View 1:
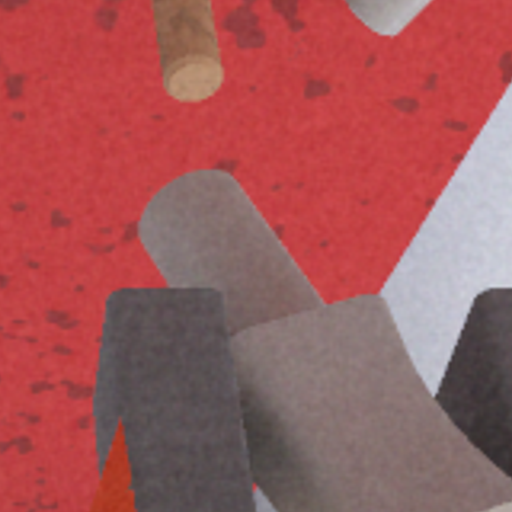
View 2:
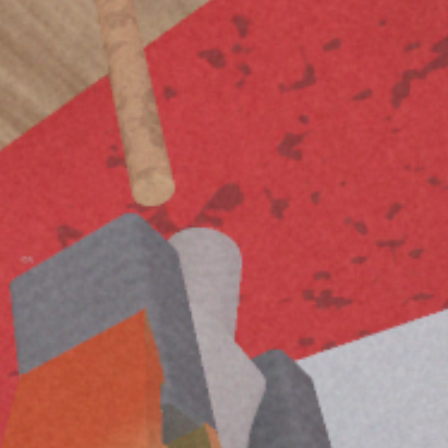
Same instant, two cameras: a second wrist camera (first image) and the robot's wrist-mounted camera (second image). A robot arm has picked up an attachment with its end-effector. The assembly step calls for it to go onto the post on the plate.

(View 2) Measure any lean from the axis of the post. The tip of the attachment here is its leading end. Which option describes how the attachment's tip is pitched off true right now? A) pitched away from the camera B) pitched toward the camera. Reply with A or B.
A
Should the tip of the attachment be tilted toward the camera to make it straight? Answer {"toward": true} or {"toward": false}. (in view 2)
{"toward": true}
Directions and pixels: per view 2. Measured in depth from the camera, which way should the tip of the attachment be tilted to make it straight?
Toward the camera
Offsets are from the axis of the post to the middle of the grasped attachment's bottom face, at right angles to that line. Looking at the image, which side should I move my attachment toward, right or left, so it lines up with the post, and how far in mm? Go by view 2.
Left, 4 mm
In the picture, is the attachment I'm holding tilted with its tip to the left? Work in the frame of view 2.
No
